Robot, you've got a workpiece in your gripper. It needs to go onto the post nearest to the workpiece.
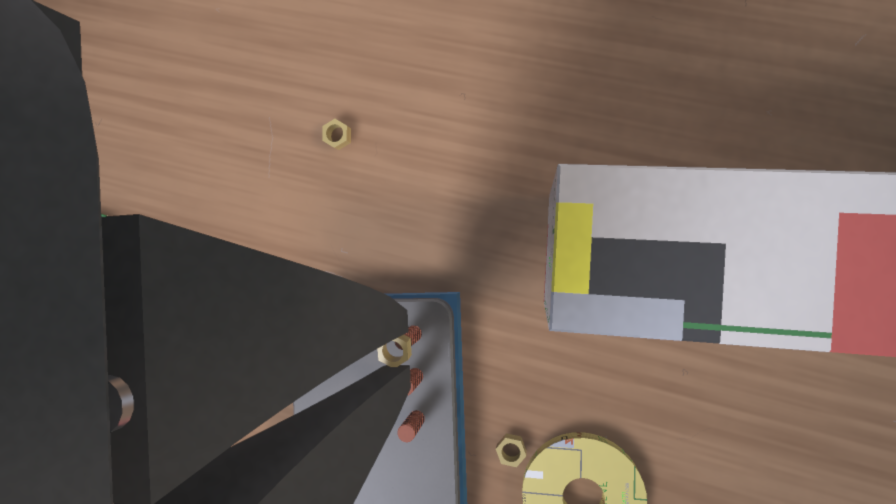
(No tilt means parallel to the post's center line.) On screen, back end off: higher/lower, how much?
Lower, 8°
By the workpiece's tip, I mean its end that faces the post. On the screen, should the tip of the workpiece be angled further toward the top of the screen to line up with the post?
No
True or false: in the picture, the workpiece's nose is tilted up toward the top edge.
True
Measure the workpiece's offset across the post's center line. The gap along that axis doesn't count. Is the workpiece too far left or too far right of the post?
left
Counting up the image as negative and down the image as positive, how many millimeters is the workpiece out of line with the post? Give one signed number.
+1.6 mm
